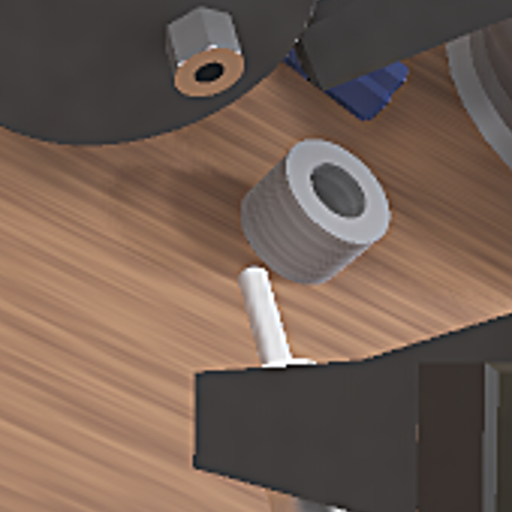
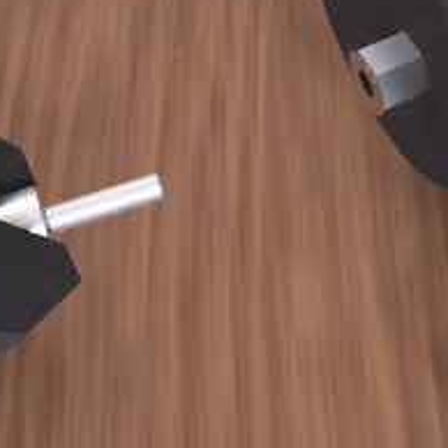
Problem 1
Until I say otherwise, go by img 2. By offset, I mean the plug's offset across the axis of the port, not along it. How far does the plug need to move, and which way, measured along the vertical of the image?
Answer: 1.4 mm toward the top
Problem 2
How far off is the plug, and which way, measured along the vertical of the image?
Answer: 1.4 mm toward the bottom
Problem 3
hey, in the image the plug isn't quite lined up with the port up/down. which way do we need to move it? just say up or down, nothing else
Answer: up
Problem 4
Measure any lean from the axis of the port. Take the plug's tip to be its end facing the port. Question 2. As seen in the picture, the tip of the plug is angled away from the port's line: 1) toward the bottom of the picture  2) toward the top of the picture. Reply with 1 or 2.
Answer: 1
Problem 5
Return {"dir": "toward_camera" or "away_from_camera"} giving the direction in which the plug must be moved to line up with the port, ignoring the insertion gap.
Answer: {"dir": "toward_camera"}
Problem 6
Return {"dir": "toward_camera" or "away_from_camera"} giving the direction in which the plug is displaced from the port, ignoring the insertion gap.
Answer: {"dir": "away_from_camera"}
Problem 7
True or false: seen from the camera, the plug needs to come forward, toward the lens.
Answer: True
